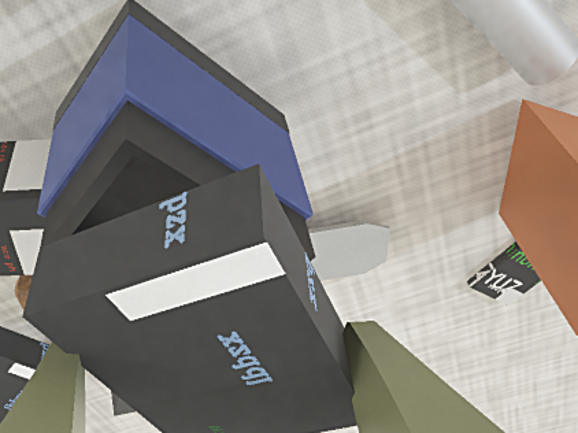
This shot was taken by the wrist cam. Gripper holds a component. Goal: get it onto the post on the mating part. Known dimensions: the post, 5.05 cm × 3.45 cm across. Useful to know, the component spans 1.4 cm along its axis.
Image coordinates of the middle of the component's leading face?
(218, 308)

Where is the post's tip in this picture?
(179, 255)

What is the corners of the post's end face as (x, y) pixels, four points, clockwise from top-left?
(125, 138), (315, 257), (218, 339), (38, 254)

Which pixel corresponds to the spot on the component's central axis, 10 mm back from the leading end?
(218, 354)

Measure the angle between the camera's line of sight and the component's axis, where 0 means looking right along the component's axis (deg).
52 deg

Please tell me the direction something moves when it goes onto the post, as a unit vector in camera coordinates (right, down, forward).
[-0.06, -0.74, 0.67]

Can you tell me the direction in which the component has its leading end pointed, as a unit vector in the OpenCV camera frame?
[0.03, -0.80, 0.60]

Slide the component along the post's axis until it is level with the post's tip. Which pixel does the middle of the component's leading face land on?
(208, 223)

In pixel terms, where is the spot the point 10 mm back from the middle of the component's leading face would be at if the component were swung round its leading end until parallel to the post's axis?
(222, 351)

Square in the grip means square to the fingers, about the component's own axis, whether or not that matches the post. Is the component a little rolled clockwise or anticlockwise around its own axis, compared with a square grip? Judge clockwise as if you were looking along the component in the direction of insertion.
anticlockwise

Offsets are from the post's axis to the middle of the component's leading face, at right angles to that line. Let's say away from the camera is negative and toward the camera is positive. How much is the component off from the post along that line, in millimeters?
+8.4 mm

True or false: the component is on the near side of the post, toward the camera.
True

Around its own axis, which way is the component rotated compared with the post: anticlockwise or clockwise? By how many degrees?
clockwise, 25 deg

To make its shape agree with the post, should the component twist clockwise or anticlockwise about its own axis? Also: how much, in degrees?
anticlockwise, 25 deg

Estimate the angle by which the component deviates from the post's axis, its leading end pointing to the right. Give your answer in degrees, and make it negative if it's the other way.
5

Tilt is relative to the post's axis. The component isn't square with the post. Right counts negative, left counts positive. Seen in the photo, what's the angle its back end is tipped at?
5°

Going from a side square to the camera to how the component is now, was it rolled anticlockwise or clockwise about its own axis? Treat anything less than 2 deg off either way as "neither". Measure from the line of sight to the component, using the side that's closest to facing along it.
anticlockwise

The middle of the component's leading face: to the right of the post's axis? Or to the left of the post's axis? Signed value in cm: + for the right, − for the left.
0.68

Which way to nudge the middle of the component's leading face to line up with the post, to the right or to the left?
left

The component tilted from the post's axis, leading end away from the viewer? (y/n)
no

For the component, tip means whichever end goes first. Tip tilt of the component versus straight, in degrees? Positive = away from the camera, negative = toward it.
-5°
